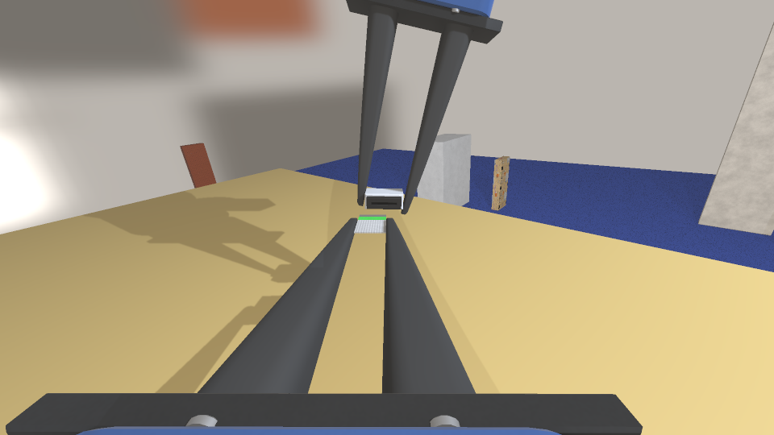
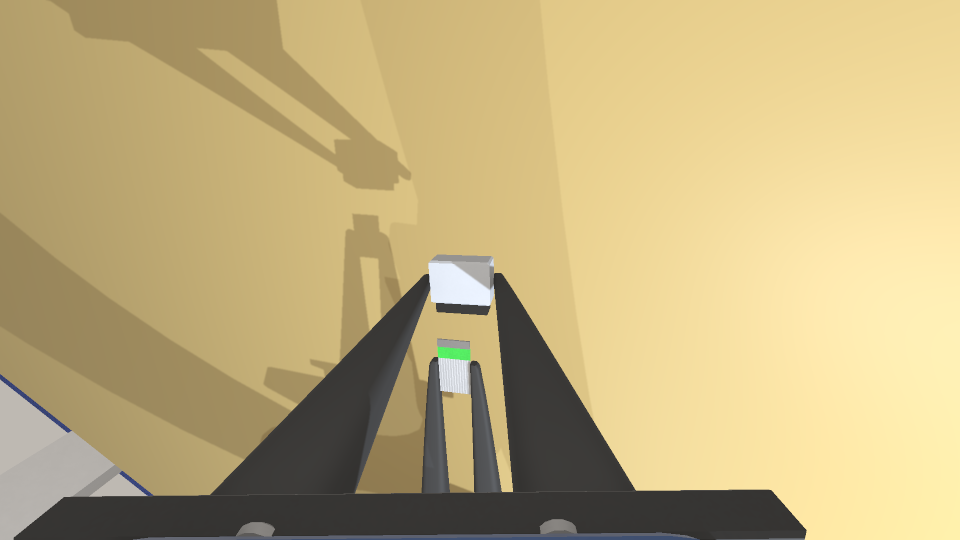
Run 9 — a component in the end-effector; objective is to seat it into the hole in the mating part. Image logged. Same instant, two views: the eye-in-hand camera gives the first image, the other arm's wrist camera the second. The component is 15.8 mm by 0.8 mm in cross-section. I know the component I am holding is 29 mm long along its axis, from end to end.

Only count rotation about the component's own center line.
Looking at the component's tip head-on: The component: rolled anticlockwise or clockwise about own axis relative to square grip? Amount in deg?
0 degrees
